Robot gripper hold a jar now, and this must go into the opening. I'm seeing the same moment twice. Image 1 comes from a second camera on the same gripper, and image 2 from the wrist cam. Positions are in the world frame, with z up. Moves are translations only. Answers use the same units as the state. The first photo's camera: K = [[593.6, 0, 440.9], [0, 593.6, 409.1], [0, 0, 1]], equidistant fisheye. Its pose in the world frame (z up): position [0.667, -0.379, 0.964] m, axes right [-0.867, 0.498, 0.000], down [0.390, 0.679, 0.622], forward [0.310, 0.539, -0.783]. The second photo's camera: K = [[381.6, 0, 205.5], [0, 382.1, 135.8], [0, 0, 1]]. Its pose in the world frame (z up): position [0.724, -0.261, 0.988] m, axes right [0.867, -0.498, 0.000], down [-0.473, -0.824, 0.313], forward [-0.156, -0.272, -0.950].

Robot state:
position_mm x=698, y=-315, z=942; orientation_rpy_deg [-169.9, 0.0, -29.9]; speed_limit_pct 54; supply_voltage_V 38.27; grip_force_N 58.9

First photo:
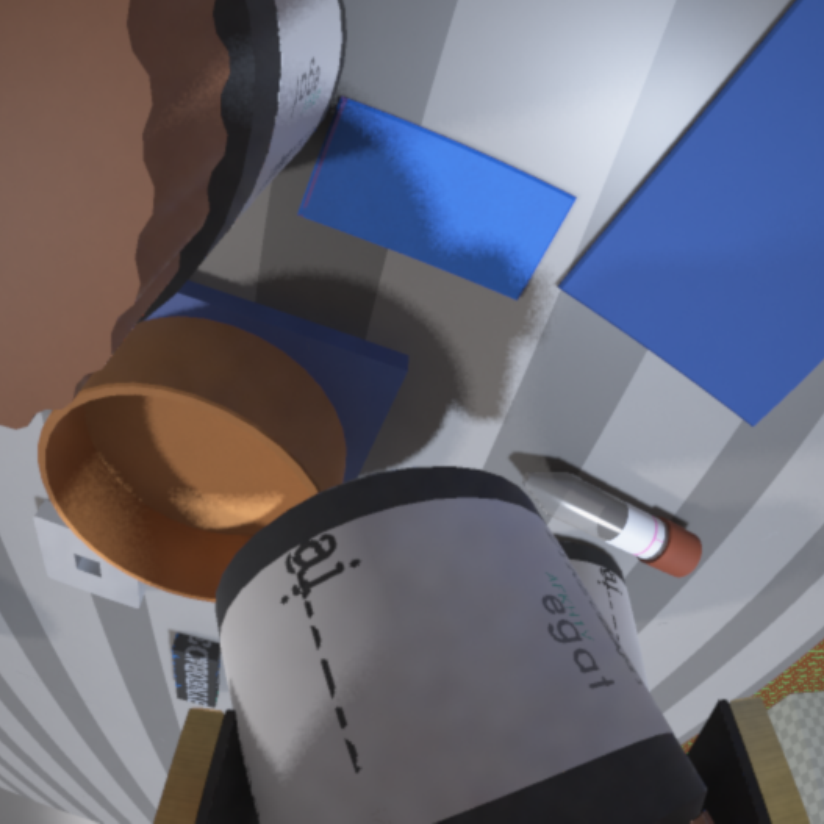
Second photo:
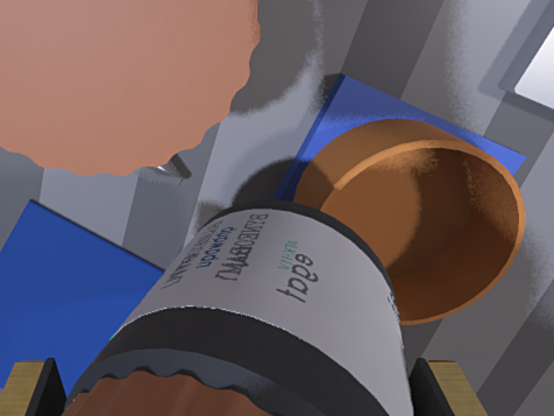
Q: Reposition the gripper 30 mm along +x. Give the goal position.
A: x=728, y=-315, z=942

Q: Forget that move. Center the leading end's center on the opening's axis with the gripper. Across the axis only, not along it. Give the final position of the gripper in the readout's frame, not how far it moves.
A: x=733, y=-330, z=942
